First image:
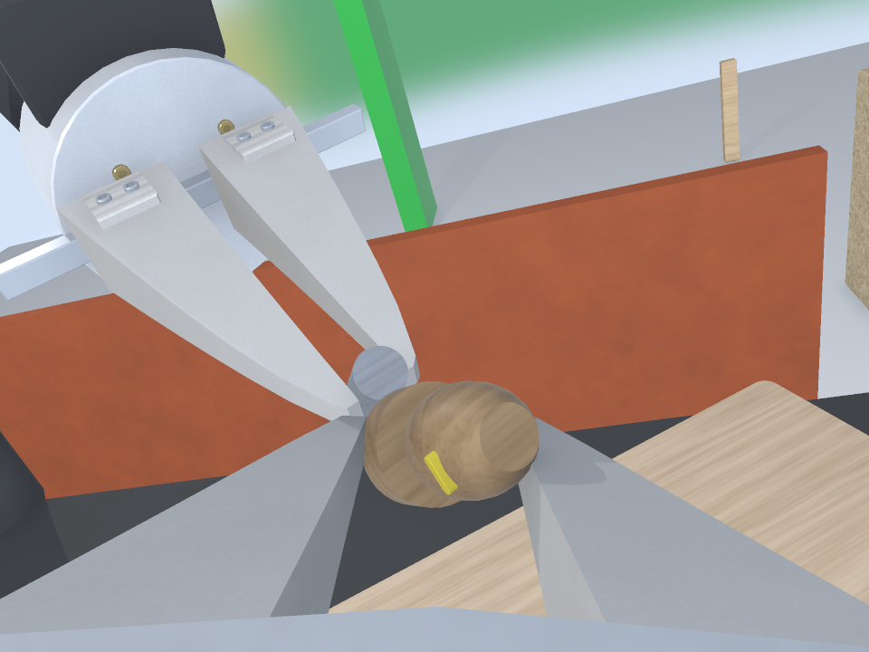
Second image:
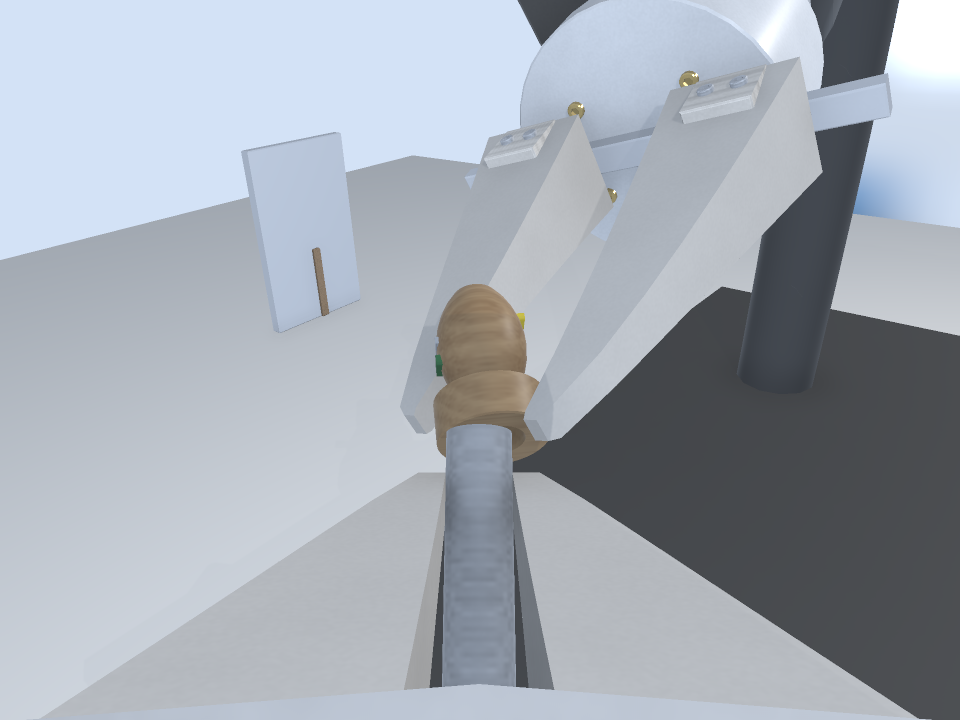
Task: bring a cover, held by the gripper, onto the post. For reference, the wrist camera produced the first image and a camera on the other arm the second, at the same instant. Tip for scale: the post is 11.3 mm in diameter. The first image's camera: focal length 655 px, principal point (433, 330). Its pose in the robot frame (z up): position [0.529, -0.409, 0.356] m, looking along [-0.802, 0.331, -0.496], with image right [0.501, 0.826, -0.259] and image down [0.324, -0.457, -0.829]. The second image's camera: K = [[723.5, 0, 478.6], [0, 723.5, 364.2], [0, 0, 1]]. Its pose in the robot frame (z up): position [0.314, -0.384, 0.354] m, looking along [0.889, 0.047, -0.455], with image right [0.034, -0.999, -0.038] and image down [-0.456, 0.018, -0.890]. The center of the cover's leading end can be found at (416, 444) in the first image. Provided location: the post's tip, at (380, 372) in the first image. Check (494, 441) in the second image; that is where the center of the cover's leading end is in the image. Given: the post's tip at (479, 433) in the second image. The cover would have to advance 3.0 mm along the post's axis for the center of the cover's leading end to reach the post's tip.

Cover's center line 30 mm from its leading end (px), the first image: (491, 438)
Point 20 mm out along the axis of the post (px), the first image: (395, 343)
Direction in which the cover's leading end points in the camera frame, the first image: [-0.40, 0.19, 0.89]
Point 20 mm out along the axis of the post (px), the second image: (479, 327)
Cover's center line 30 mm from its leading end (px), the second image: (477, 318)
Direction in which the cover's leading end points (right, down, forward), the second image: [0.11, 0.83, -0.54]
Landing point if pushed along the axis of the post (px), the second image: (494, 456)
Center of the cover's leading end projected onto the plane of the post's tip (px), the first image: (413, 447)

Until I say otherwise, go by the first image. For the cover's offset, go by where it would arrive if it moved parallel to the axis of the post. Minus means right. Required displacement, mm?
6.8 mm

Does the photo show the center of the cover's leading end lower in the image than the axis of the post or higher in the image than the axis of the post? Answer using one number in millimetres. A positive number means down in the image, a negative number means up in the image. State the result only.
14.8

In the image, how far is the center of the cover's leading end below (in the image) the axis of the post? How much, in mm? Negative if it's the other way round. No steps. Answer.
14.8

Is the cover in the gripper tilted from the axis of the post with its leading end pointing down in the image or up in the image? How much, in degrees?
Up, 6°

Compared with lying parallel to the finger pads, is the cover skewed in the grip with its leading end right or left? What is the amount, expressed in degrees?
Left, 24°

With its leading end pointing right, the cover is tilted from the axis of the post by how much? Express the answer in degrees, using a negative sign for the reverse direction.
-12

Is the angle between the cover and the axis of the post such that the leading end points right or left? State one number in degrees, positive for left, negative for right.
12

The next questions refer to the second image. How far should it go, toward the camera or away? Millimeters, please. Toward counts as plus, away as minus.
+16.1 mm

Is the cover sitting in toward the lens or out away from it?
out
